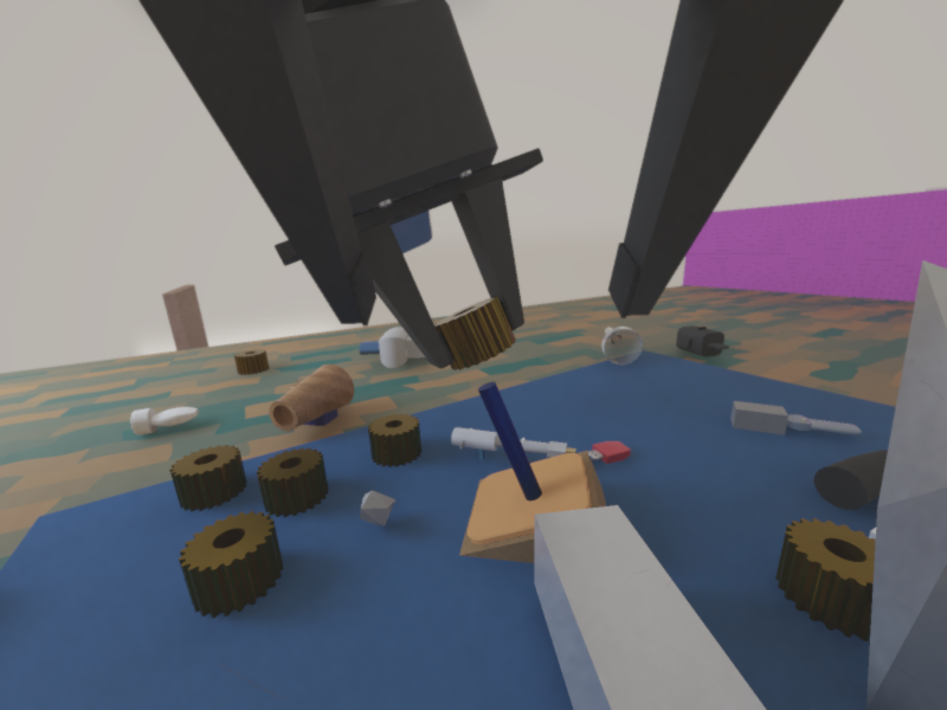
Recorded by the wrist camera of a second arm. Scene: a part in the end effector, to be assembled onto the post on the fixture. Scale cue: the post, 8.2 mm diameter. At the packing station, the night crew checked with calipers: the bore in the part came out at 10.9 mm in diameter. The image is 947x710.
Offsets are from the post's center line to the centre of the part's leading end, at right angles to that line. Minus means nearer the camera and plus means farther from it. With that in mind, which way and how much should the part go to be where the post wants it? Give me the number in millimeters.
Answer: -11 mm
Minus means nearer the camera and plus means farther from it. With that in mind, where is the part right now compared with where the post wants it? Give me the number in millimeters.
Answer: +11 mm
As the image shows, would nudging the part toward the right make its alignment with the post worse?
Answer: Yes
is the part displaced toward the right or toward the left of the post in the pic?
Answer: toward the right
